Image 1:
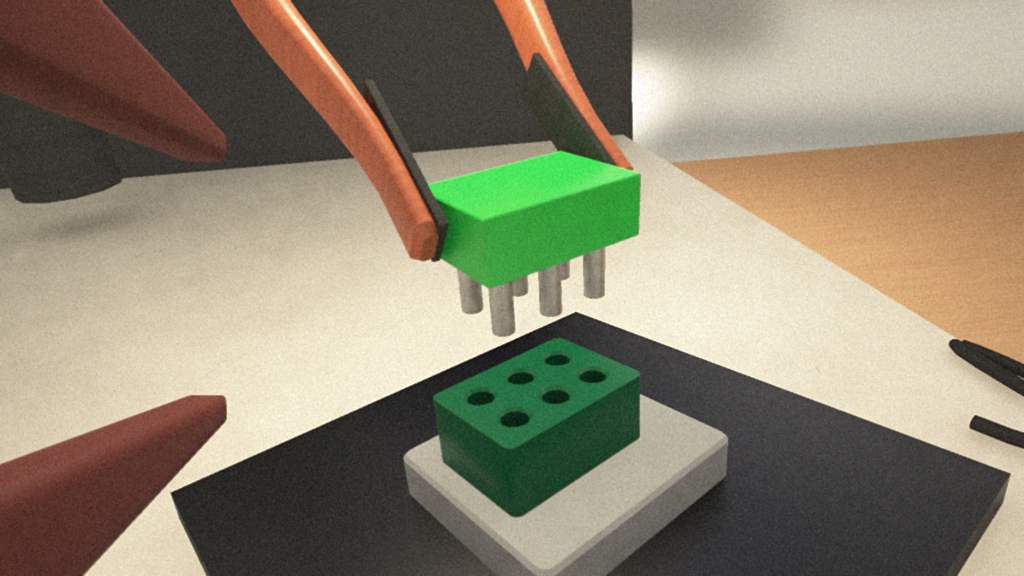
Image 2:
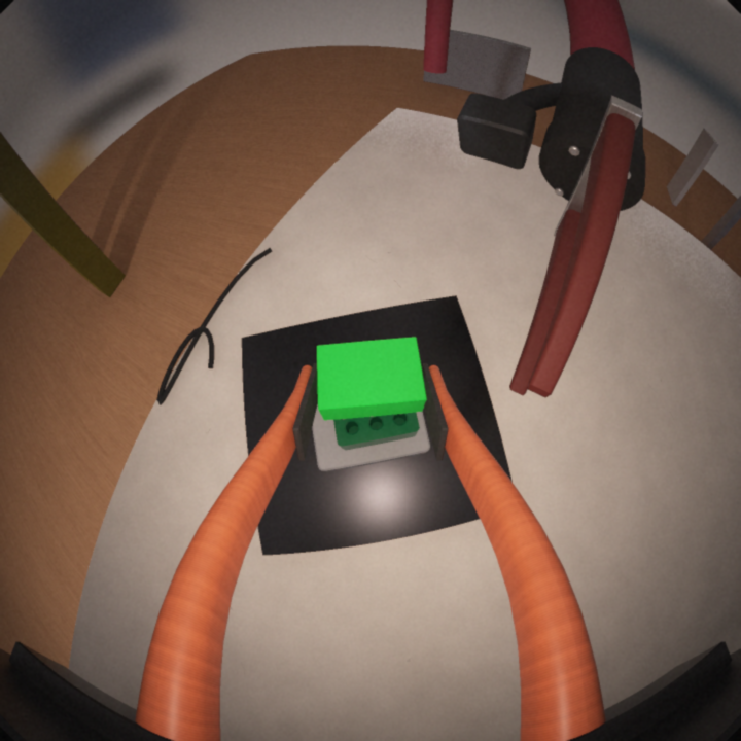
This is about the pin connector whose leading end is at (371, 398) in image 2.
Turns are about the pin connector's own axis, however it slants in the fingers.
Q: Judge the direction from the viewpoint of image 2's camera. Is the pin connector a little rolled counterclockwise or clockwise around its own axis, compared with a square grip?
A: Counterclockwise
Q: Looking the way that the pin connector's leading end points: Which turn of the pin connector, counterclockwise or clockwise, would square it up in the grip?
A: Clockwise
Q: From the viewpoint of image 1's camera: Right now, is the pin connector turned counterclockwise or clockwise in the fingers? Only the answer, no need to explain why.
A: Counterclockwise
